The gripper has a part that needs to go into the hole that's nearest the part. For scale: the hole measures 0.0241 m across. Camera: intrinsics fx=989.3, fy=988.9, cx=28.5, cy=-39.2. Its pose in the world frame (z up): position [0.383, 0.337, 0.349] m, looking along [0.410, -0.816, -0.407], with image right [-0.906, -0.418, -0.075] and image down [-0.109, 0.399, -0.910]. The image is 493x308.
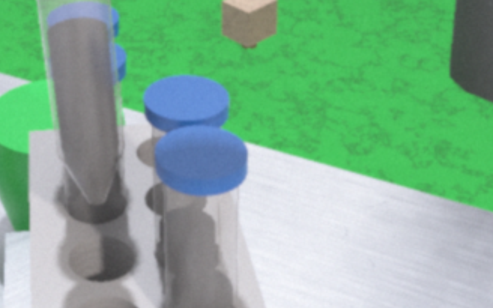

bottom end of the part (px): (96, 200)
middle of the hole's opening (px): (101, 258)
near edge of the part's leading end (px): (97, 204)
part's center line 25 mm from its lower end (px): (89, 138)
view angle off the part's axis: 56 deg
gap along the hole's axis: 26.5 mm
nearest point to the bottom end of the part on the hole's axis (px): (98, 198)
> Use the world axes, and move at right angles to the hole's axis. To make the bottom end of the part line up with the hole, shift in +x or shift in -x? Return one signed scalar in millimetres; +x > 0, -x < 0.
-0.2
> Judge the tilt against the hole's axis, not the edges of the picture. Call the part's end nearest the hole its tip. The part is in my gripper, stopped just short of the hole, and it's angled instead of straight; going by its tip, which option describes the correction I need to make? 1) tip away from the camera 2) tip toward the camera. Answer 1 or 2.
1
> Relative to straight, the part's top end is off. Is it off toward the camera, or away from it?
away
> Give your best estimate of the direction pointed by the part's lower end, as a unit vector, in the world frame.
[-0.07, 0.04, -1.00]
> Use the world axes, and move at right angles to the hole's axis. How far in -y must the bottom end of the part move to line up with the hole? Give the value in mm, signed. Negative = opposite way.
0.7
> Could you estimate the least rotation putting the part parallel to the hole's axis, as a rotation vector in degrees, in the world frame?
[-2, -4, 0]
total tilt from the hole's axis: 5 deg
